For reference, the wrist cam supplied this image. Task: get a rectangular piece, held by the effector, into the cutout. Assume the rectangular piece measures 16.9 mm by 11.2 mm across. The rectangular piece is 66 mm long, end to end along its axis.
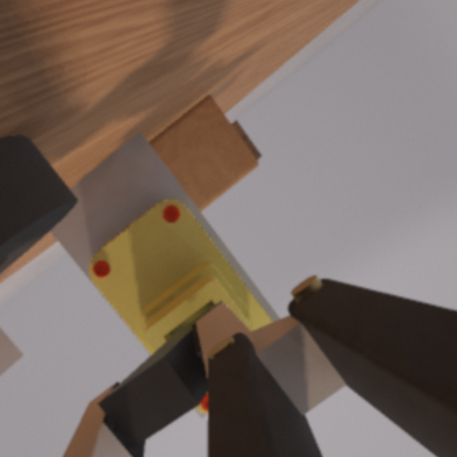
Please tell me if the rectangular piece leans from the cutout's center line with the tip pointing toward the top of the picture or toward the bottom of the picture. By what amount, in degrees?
0°
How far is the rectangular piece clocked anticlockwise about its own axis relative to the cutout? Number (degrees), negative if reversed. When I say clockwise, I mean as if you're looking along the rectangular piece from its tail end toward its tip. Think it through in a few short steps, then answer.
Across its tip, its midline runs from (198, 316) to (221, 347)
Matched to the cutout, that would run from (198, 316) to (221, 347)
So it's rolled about 0°
=> 0
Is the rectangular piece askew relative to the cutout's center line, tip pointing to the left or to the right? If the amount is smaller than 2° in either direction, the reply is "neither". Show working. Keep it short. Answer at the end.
Tip at (209, 332)
50 mm back along its center line: (167, 380)
If it were straight, that would be at (225, 384)
The difference has a component of 57.9 px to the left
At about 4.69 px/mm, that's 57.9 / 4.69 = 12.3 mm
Its tail end leans asin(12.3 / 50) = 14° that way, so its tip points to the right
=> Right
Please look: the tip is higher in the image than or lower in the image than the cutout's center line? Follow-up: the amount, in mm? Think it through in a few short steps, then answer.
Tip at (209, 332), cutout at (199, 334)
Gap along the axis ≈ 7.0 mm
Pushed straight in, it lands at (208, 327)
Its miss has a component of 7.6 px toward the top of the picture
Scale that way ≈ 3.25 px/mm
Offset = 7.6 / 3.25 = 2.3 mm
=> 2.3 mm higher
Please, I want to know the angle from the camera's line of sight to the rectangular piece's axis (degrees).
16
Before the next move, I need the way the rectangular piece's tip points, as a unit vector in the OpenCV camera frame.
[0.25, -0.22, 0.94]
